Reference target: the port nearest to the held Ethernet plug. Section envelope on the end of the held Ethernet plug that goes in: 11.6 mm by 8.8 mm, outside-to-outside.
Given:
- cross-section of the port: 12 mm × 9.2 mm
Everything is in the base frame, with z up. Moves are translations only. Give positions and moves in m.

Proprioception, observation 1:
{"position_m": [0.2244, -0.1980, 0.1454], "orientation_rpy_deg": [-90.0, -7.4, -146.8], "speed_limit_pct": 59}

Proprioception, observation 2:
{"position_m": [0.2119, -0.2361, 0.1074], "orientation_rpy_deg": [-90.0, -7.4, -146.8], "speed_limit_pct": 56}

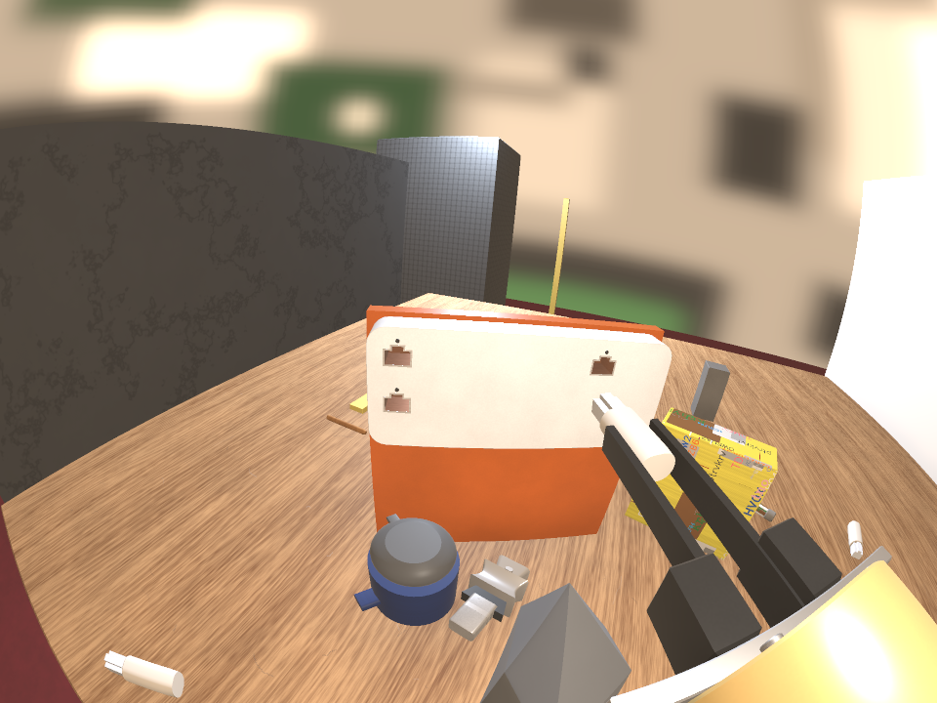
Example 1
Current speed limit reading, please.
56%
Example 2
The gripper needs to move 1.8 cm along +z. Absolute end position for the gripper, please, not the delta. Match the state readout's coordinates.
[0.2119, -0.2361, 0.1254]
